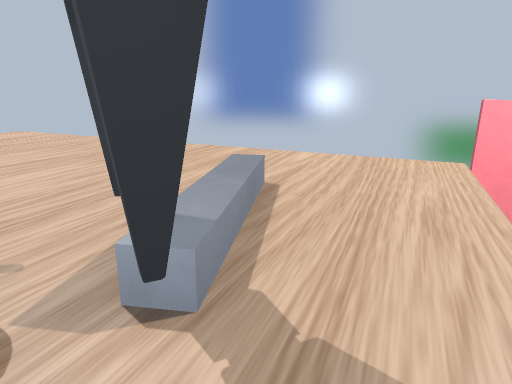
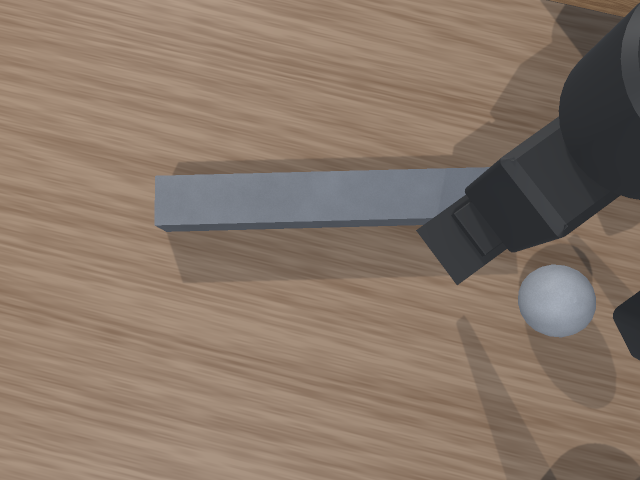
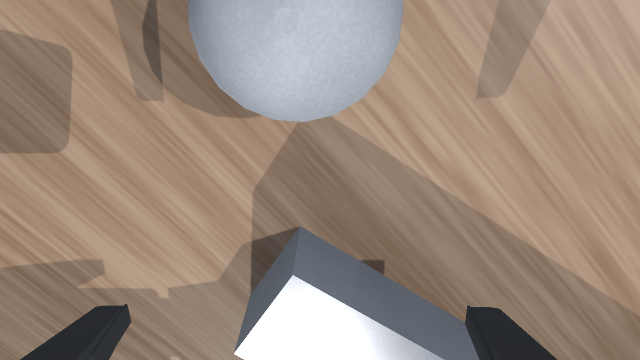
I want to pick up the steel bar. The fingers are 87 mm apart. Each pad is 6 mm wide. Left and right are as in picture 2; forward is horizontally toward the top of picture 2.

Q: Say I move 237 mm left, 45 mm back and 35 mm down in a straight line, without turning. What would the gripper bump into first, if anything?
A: The steel bar
